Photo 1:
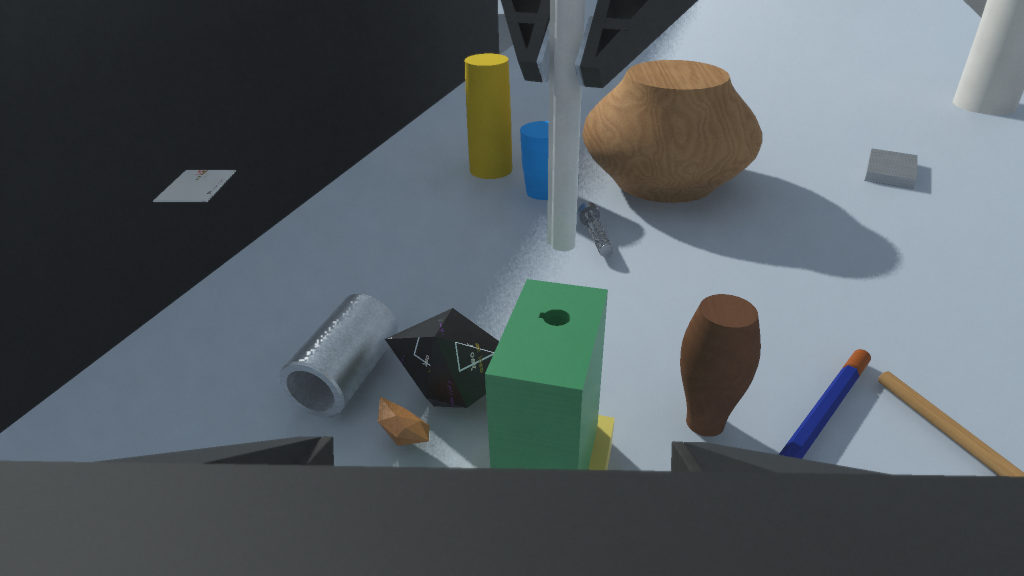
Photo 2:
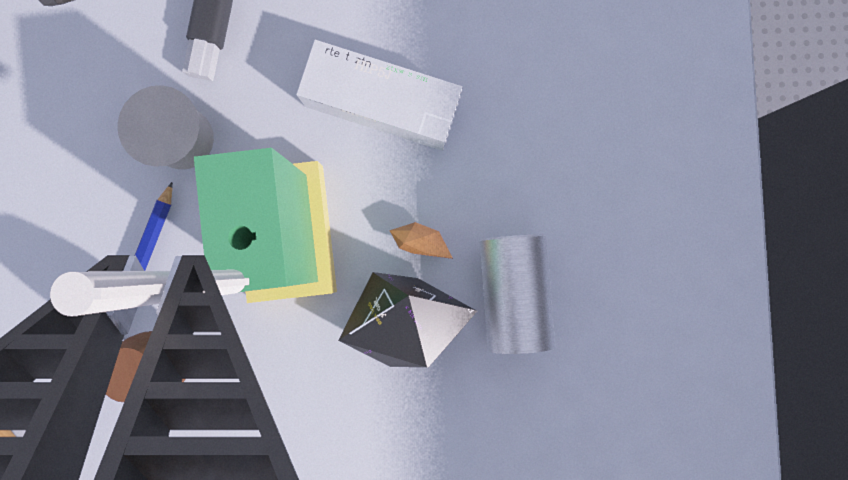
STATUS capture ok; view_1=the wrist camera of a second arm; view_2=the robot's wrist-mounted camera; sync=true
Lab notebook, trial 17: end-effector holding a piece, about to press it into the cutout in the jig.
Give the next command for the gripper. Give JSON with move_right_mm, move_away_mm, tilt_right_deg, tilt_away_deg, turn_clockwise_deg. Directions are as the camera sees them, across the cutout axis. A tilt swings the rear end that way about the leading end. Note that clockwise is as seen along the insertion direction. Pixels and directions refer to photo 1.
{"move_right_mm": -1.4, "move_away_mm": -14.2, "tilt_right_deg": 0, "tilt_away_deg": 0, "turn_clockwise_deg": -7}
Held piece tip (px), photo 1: (563, 245)
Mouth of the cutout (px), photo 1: (556, 317)
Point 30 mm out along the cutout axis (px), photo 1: (558, 227)
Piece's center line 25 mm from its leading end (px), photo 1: (565, 166)
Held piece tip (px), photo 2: (233, 281)
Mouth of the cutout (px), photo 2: (240, 237)
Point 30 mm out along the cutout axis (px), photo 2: (207, 232)
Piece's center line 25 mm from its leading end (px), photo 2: (203, 283)
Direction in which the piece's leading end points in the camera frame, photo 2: [0.00, 0.04, 1.00]
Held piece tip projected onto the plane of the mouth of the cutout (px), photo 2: (248, 280)
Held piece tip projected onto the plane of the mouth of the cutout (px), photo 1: (562, 290)

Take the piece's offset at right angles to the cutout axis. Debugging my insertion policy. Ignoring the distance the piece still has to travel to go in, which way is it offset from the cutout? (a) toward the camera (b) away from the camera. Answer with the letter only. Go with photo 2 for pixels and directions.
a

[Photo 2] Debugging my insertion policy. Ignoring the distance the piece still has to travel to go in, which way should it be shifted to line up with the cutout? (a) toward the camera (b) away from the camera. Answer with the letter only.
b
